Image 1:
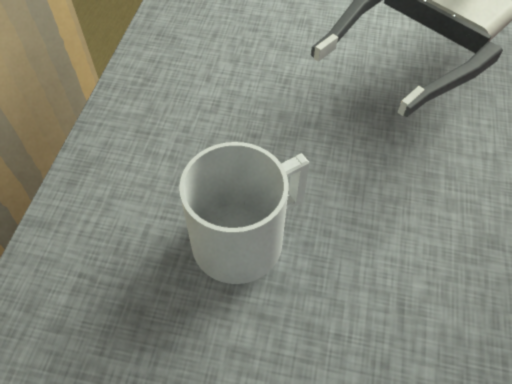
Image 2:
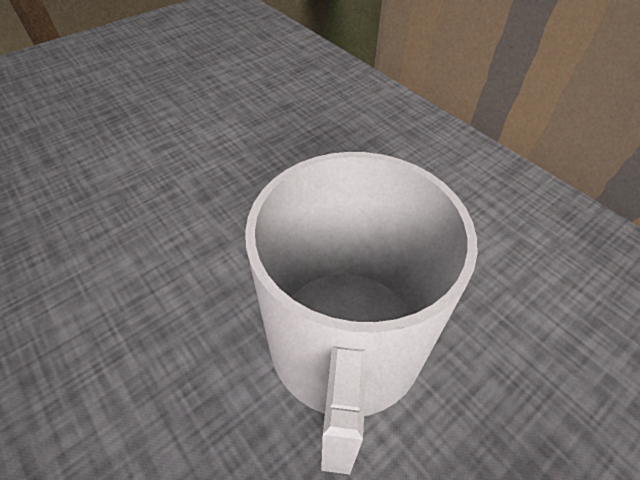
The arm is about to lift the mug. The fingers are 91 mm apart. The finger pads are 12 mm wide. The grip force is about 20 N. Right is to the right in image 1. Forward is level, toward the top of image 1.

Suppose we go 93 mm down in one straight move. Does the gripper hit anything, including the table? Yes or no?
Yes
